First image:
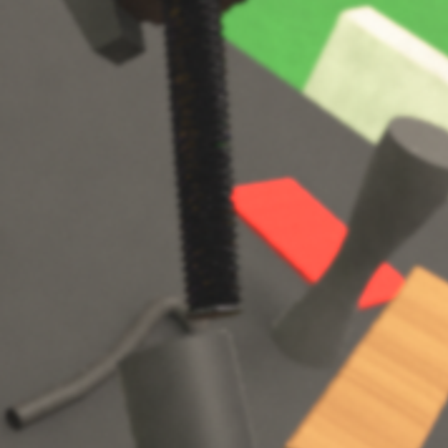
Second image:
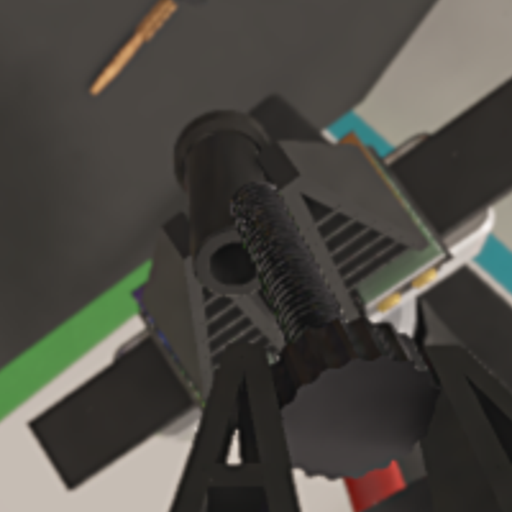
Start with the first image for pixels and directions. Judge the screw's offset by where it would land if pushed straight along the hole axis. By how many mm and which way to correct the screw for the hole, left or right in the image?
5 mm left

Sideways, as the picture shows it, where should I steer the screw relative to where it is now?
Further left

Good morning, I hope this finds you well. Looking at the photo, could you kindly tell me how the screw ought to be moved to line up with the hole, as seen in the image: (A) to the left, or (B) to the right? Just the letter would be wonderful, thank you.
A

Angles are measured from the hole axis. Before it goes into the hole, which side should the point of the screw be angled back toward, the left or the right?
It should be angled back toward the right.

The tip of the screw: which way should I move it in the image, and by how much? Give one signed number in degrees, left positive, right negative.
-8.3°

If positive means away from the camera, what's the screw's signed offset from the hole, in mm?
+10 mm

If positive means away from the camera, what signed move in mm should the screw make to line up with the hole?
-10 mm

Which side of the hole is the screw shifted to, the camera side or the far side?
The far side, 10 mm.
